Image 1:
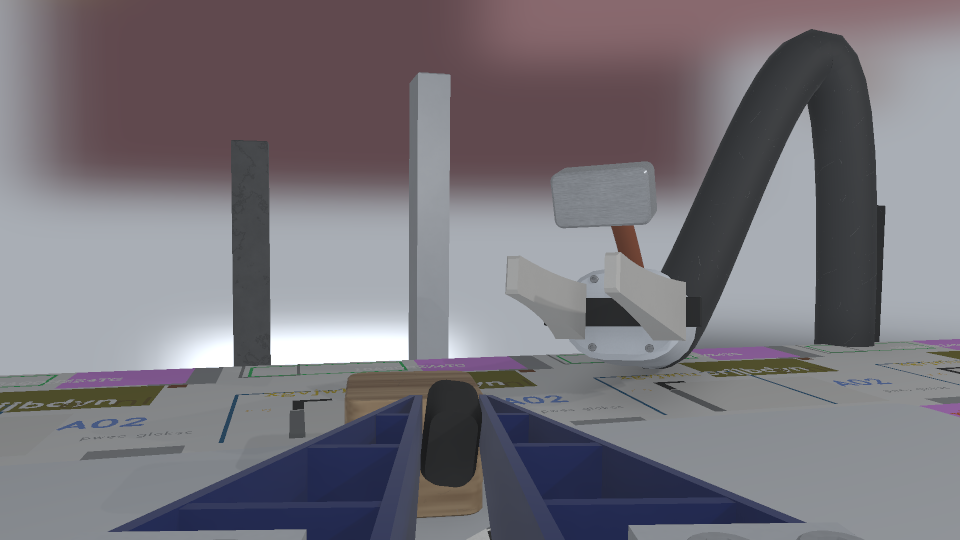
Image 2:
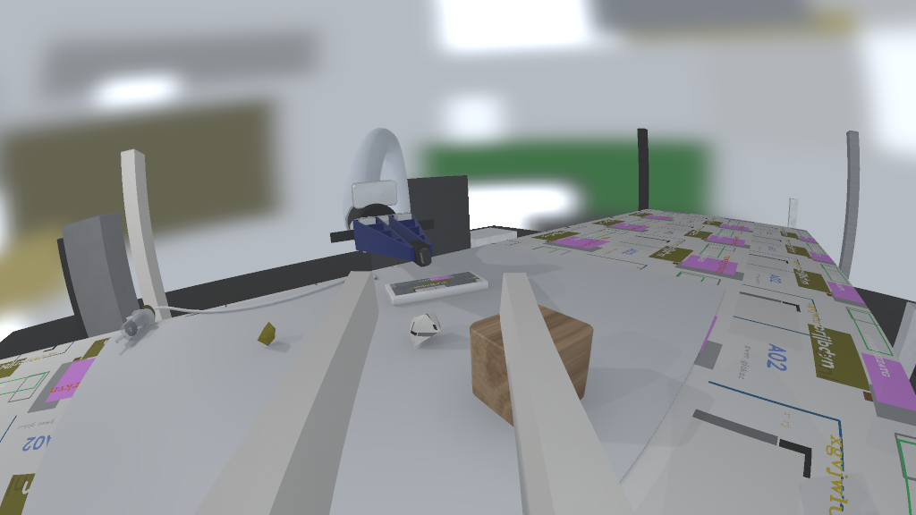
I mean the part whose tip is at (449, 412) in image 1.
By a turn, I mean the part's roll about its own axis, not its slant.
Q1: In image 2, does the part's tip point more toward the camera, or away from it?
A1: toward
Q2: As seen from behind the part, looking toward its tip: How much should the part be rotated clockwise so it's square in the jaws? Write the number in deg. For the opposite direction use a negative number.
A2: -7
